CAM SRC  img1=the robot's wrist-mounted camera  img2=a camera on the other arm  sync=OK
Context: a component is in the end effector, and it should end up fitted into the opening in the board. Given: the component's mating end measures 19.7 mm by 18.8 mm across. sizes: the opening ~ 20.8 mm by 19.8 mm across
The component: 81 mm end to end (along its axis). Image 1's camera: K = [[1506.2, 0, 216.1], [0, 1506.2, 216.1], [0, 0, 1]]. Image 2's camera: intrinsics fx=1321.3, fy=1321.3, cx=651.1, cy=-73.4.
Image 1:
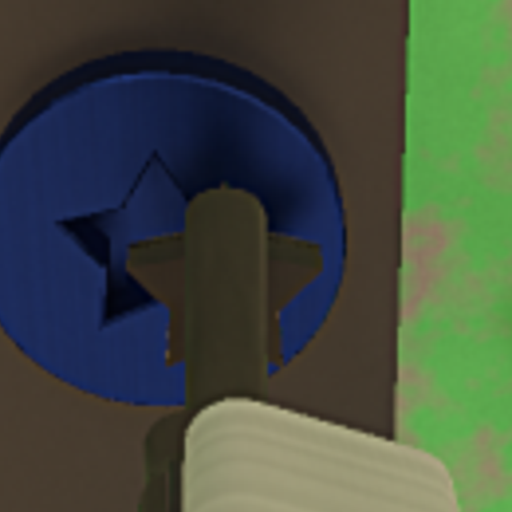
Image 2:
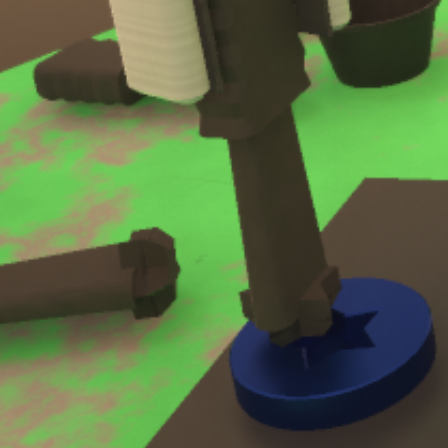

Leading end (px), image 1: [224, 253]
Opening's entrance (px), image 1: [159, 250]
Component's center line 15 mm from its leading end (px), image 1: [224, 325]
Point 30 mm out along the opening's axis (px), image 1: [146, 406]
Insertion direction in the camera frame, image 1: [0.00, -0.44, 0.90]
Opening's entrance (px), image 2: [331, 332]
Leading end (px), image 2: [298, 326]
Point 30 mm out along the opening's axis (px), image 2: [307, 201]
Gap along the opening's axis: 1 mm
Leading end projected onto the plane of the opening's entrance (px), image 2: [299, 331]
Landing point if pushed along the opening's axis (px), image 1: [224, 248]
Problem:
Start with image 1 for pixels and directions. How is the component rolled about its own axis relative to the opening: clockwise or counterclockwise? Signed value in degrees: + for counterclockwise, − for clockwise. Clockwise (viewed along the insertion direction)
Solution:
-2
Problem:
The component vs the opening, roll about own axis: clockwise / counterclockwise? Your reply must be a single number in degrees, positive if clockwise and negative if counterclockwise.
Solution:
2
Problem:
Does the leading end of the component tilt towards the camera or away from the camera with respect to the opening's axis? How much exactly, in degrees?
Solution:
0°
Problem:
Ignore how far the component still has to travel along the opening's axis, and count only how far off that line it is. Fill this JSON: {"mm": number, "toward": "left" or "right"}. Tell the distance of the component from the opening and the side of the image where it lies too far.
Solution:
{"mm": 7, "toward": "right"}
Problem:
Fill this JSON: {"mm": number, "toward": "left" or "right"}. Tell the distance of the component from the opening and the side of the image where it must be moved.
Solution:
{"mm": 7, "toward": "left"}
